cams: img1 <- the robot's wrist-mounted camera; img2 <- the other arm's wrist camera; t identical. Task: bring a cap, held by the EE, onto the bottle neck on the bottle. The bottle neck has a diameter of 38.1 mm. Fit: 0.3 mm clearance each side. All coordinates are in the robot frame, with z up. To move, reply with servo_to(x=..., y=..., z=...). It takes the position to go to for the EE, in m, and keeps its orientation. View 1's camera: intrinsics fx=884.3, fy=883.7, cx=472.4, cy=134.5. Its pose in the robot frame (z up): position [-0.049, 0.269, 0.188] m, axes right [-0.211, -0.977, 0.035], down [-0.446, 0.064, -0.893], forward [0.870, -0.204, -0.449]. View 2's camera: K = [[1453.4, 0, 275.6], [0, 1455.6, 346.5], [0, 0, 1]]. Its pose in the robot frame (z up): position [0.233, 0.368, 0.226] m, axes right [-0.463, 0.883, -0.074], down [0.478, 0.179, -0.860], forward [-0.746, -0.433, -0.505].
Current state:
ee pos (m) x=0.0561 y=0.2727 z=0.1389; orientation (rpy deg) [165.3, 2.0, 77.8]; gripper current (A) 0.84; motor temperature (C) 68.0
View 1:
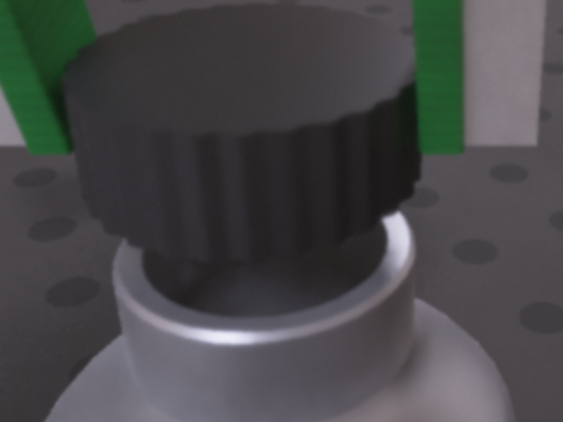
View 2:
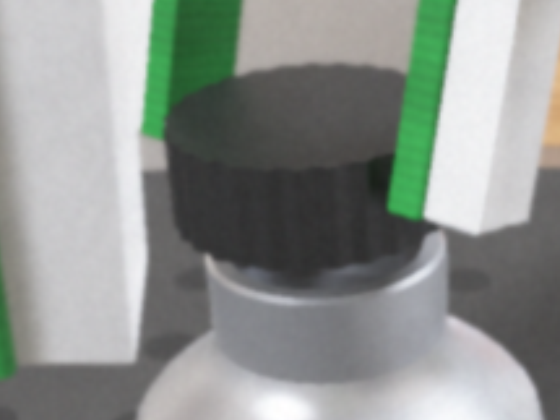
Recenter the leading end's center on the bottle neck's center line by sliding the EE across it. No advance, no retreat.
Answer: servo_to(x=0.0514, y=0.2721, z=0.1389)

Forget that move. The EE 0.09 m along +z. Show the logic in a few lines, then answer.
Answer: Now at x=0.0561 y=0.2727 z=0.1389
Move by x=0.0000 y=0.0000 z=0.0900
x: 0.0561 + 0.0000 = 0.0561
y: 0.2727 + 0.0000 = 0.2727
z: 0.1389 + 0.0900 = 0.2289
So: servo_to(x=0.0561, y=0.2727, z=0.2289)

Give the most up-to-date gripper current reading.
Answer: 0.84 A
